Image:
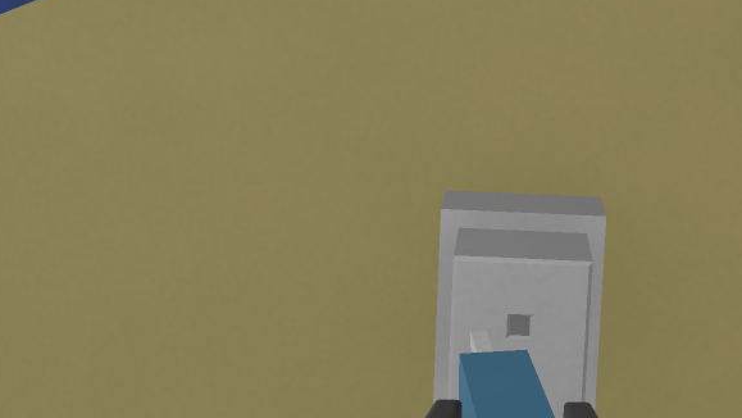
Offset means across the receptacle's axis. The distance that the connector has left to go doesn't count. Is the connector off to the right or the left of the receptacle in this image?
The left
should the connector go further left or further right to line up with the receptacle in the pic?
further right
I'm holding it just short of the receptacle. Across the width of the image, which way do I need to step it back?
To the right.
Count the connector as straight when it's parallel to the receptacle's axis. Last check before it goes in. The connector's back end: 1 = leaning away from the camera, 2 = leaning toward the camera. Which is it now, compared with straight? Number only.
1
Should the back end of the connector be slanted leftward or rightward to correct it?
It should be slanted leftward.
